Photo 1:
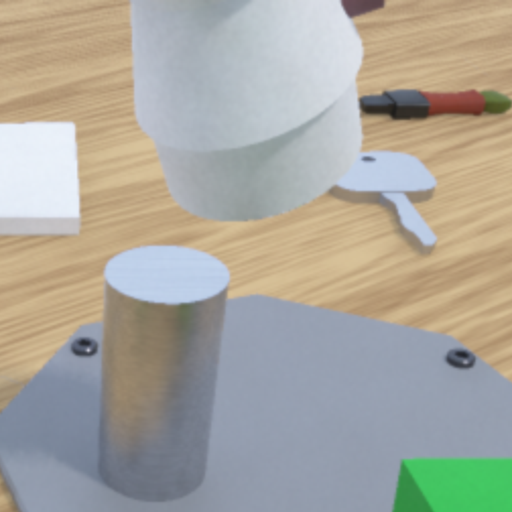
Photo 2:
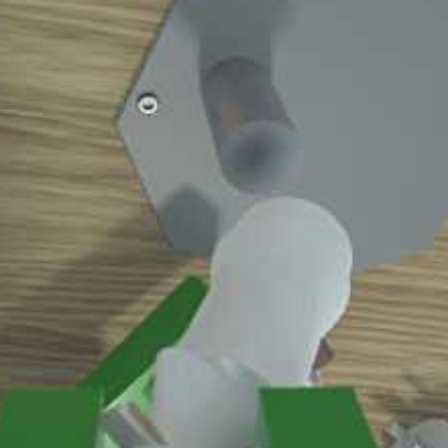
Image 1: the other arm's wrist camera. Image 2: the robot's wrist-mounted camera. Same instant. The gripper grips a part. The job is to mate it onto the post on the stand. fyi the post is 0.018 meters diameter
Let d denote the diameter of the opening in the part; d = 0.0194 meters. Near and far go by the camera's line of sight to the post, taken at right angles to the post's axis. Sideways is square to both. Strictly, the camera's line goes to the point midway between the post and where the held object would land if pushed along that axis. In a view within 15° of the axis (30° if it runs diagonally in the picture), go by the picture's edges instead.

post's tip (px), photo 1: [166, 273]
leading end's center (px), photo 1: [261, 157]
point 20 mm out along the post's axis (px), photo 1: [177, 135]
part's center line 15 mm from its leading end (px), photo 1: [238, 52]
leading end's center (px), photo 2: [291, 252]
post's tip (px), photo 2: [262, 158]
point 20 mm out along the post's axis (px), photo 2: [279, 208]
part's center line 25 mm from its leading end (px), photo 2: [263, 318]
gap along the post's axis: 19 mm
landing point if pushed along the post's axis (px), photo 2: [274, 202]
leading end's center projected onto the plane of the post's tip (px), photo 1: [243, 290]
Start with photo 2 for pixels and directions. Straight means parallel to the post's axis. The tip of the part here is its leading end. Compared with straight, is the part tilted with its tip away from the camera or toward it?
It's tilted with its tip away from the camera.
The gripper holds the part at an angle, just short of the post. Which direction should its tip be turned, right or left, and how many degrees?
Left, 19.7 degrees
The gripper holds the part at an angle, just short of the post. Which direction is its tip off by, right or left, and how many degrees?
Right, 19.7 degrees
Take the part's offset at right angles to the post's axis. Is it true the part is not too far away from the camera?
No
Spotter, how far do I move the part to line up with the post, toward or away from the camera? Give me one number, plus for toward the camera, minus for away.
+12 mm
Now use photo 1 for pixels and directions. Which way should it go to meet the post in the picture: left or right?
Left
